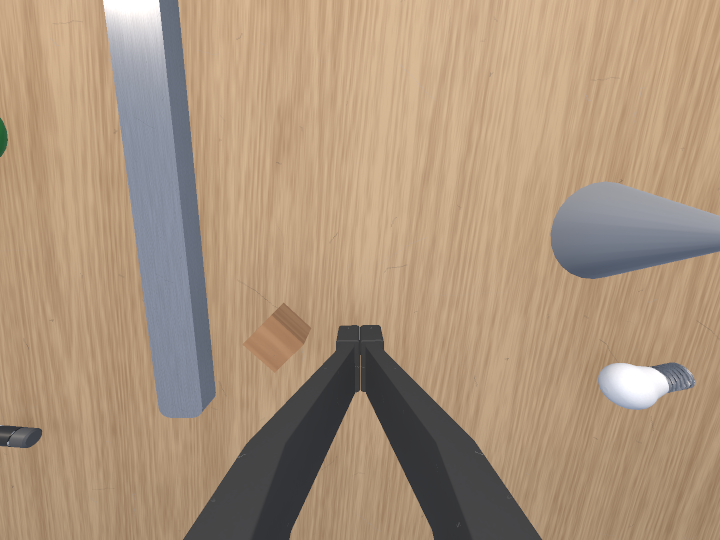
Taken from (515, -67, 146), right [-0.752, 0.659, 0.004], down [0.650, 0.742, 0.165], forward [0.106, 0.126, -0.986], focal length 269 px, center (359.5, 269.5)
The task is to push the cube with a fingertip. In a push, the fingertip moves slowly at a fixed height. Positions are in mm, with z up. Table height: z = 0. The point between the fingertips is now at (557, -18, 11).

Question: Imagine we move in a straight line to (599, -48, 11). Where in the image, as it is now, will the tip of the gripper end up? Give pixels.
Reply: (264, 355)

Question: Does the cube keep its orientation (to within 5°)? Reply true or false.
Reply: false
